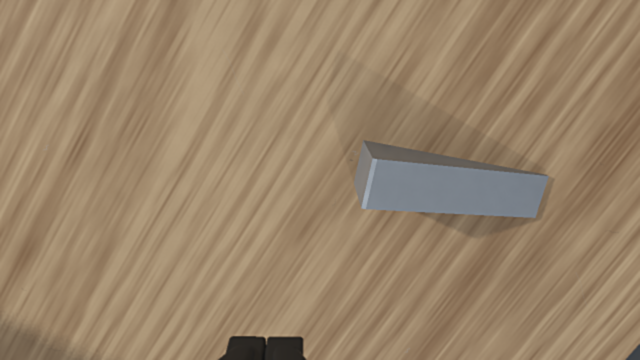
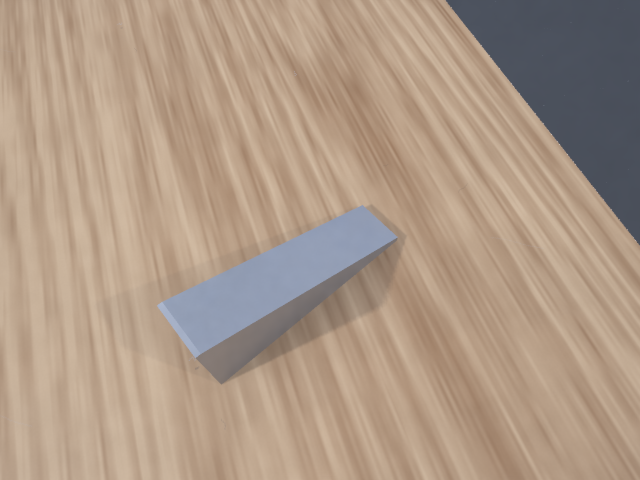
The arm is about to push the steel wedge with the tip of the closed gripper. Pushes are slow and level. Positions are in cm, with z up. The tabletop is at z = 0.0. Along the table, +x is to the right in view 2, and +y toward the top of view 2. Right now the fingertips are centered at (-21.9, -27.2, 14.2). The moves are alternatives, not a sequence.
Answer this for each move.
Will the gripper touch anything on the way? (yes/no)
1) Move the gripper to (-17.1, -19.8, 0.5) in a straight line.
yes
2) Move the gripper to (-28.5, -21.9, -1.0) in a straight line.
yes
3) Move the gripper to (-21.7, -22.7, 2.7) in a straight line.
yes
